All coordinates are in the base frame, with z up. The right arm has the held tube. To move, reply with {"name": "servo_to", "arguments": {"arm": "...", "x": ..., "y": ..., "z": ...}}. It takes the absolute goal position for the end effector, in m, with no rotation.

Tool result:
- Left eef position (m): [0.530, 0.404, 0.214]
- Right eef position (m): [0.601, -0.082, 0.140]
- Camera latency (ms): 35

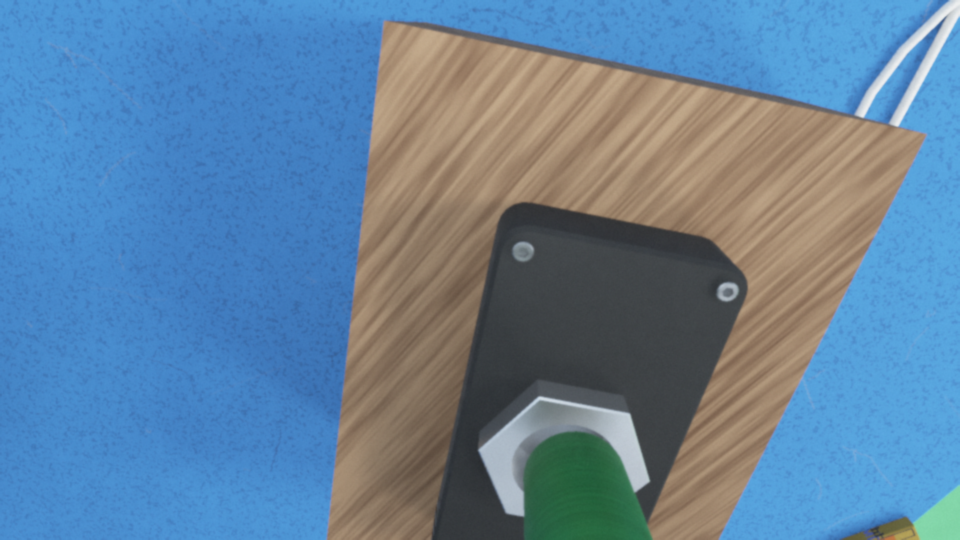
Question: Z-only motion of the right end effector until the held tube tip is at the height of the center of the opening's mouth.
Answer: {"name": "servo_to", "arguments": {"arm": "right", "x": 0.601, "y": -0.082, "z": 0.129}}
